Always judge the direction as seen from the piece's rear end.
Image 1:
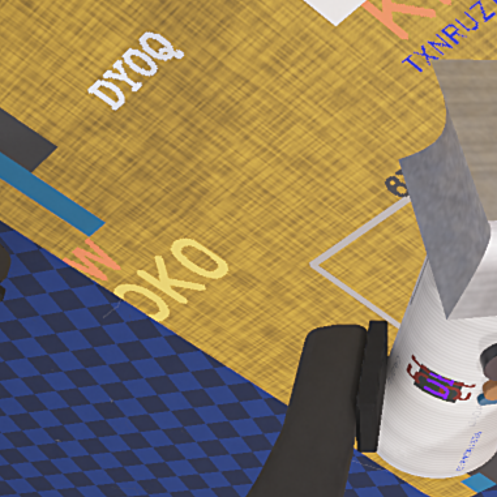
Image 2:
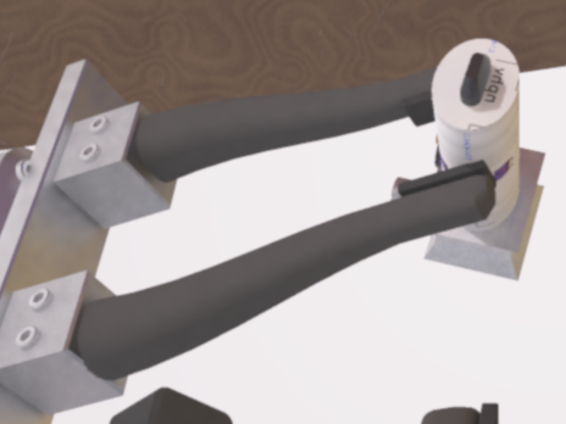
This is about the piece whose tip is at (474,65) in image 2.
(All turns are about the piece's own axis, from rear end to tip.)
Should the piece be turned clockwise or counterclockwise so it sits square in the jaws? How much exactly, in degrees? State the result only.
Clockwise, 16.7 degrees
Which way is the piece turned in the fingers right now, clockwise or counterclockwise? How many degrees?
Counterclockwise, 16.7 degrees
